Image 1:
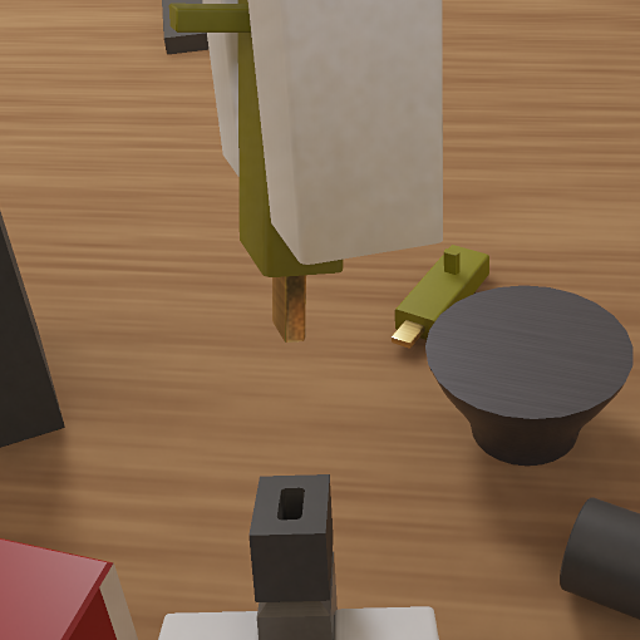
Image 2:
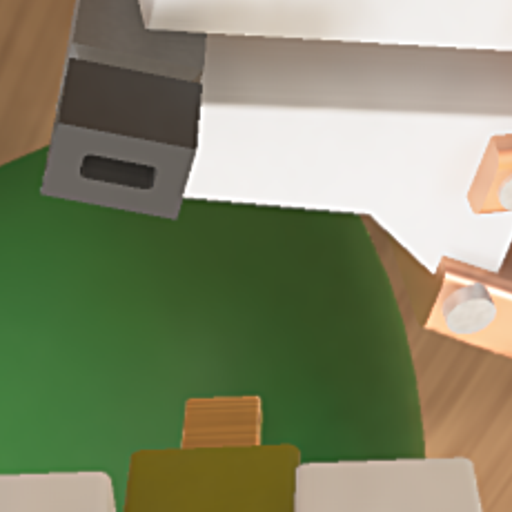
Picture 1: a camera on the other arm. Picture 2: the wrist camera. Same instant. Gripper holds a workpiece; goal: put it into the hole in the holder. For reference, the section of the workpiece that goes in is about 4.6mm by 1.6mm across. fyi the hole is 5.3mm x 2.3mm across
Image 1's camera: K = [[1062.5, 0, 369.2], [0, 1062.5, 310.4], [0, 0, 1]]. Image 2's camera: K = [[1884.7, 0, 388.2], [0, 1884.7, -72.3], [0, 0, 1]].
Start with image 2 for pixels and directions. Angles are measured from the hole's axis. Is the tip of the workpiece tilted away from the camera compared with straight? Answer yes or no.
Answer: yes
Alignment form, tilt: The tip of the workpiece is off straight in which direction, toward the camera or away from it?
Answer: The tip is off straight by 4° away from the camera.
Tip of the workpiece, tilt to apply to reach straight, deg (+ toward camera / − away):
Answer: 4°
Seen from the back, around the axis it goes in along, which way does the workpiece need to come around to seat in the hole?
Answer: Clockwise
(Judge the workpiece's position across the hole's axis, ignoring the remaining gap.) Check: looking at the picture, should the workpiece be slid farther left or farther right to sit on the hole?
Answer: Farther left
